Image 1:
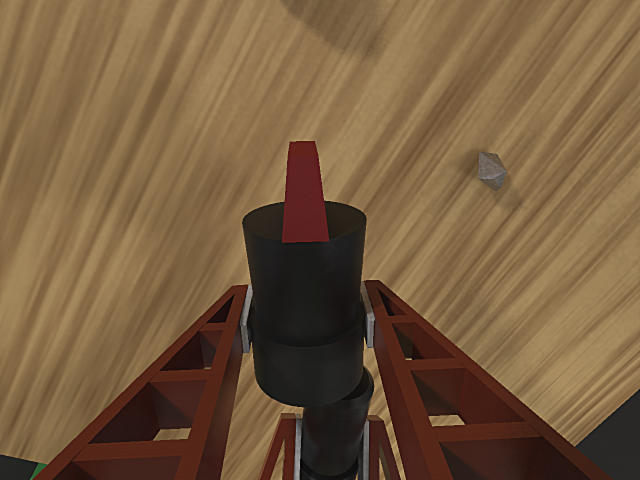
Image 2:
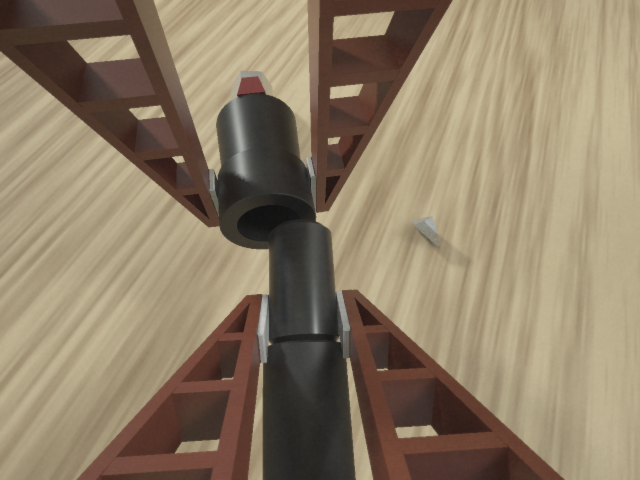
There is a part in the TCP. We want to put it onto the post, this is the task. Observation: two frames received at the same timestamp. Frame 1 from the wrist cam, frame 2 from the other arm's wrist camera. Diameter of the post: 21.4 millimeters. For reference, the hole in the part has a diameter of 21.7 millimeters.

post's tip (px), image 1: [341, 376]
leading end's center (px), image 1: [309, 366]
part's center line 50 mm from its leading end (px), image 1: [304, 213]
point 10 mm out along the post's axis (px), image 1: [346, 353]
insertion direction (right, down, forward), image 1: [-0.11, 0.86, 0.51]
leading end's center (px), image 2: [268, 224]
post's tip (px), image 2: [300, 230]
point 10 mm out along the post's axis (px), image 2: [299, 205]
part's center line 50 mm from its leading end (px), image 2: [256, 125]
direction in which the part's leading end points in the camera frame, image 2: [0.17, 0.84, -0.52]
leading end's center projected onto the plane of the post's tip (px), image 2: [268, 232]
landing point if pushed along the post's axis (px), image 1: [308, 373]
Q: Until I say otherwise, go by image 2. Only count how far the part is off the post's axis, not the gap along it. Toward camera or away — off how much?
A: 1.0 mm away from the camera.
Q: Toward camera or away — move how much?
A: 1.0 mm toward the camera.
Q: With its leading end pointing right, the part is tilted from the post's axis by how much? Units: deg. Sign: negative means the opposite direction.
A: 6
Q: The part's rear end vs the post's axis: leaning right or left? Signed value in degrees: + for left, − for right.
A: 6
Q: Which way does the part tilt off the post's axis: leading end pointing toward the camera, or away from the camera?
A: toward
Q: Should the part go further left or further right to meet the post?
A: right
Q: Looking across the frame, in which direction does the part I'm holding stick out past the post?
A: To the left.
